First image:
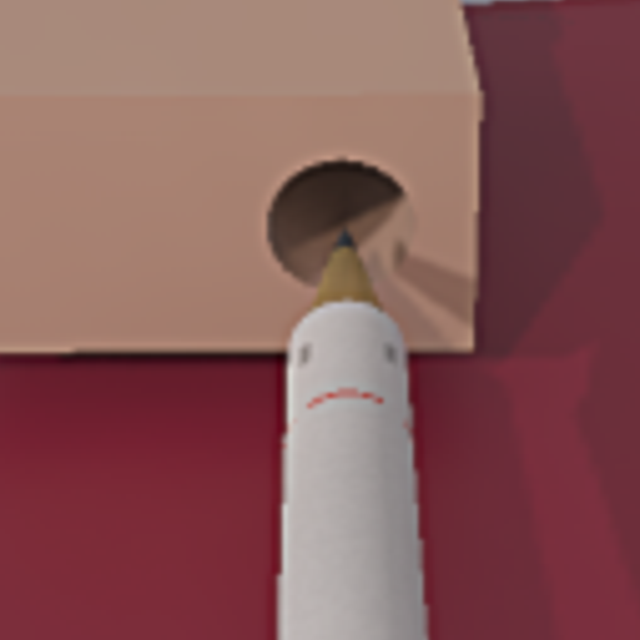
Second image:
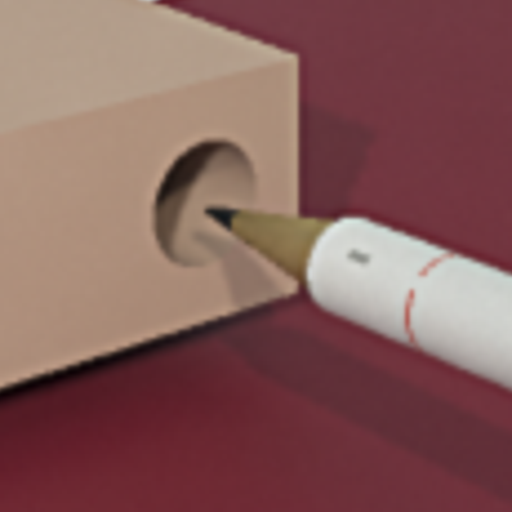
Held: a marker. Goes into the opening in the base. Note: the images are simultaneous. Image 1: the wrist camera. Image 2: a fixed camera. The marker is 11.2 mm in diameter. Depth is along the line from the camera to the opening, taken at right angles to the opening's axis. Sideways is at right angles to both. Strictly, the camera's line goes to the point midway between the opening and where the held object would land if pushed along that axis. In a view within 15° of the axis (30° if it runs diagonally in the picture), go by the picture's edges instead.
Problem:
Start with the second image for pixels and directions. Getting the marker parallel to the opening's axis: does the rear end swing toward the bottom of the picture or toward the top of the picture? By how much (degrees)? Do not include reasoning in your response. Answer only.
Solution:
Down, 2 degrees

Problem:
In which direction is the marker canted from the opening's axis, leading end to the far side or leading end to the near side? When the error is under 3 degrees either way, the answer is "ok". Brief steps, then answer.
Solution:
If it were straight, the marker would be seen about 43° from end-on
It's seen about 41° from end-on
Its rear end leans 43 - 41 = 2° to the near side, so its leading end points to the far side
=> ok

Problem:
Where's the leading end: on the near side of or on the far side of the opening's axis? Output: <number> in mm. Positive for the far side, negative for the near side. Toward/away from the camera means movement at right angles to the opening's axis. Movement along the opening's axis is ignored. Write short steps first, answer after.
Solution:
The second image: leading end at [209, 210], opening at [205, 203]
The first image: leading end at [344, 234], opening at [340, 226]
Let g be the gap along the axis, d the offset away from the second image's camera, and s the offset downward in the second image
s ≈ 0.5 mm
In the second image it looks 0.8 mm out along the axis: 0.69 g + 0.73 d = 0.8
In the first image it looks 0.4 mm across the axis (right is positive): 0.82 d - 0.57 s = 0.4
Solving: g = 0.3 mm, d = 0.8 mm
=> 0.8

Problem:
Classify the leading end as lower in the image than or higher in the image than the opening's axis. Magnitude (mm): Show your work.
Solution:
Leading end at [209, 210], opening at [205, 203]
Gap along the axis ≈ 0.2 mm
Pushed straight in, it lands at [208, 209]
Its miss has a component of 4.5 px toward the bottom of the picture
Scale that way ≈ 8.3 px/mm
Offset = 4.5 / 8.3 = 0.5 mm
=> Lower, 0.5 mm
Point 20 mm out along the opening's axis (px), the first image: [346, 325]
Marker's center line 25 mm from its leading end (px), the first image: [347, 351]
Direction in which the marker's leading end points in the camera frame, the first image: [0.02, -0.28, 0.96]
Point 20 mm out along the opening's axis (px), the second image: [314, 253]
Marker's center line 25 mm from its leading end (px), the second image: [343, 264]
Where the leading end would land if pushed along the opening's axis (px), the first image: [344, 234]
